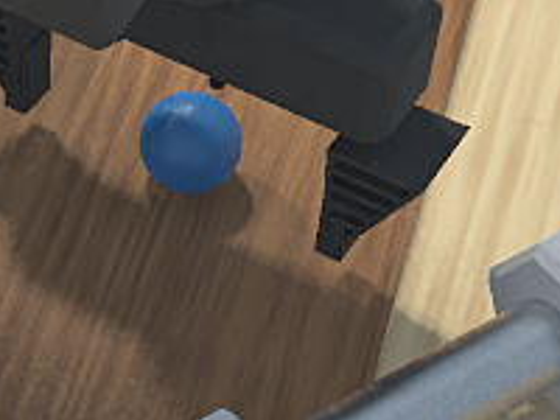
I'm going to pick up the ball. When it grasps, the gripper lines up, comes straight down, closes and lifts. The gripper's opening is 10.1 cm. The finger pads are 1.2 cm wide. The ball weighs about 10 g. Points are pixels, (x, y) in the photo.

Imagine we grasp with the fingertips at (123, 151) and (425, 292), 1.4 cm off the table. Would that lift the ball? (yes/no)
no
